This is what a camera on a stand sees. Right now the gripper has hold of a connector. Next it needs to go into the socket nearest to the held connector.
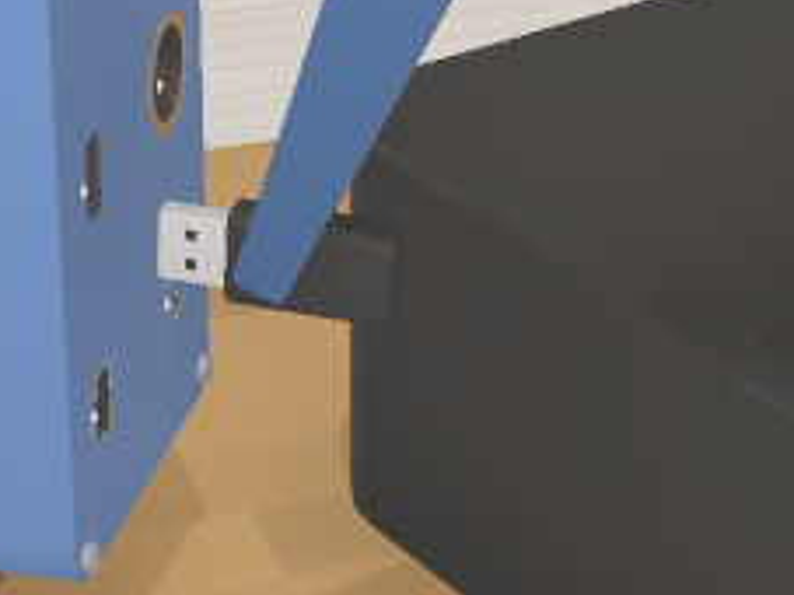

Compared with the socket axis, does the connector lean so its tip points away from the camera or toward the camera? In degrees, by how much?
Toward, 1 degree
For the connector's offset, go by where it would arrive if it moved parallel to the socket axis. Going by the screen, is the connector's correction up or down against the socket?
The correction is up on the screen.
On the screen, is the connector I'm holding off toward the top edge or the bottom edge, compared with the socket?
bottom
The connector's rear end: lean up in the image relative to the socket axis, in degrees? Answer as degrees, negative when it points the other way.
-2
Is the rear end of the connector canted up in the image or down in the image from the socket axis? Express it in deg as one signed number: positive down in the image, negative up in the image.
2
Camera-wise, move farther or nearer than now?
Nearer
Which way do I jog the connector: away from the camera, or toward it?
toward
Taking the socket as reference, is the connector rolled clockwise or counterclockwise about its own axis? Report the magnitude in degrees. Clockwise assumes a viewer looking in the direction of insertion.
0 degrees
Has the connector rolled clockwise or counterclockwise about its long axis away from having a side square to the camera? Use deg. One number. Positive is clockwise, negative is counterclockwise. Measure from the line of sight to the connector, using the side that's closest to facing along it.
-28
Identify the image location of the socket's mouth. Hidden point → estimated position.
[93, 177]
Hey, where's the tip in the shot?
[161, 238]
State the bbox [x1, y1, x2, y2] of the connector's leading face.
[157, 199, 166, 277]
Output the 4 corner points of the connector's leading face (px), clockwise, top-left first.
[166, 199], [165, 265], [157, 277], [158, 211]
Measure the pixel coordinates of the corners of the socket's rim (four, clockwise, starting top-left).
[96, 134], [99, 206], [89, 219], [86, 148]
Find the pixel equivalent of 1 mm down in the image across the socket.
6.3
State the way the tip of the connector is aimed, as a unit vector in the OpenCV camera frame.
[-0.96, -0.19, 0.23]
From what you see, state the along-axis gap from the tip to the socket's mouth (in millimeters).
9.7 mm
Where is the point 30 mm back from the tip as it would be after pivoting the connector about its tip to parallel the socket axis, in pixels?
[338, 258]
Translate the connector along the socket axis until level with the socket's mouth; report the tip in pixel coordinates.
[105, 232]
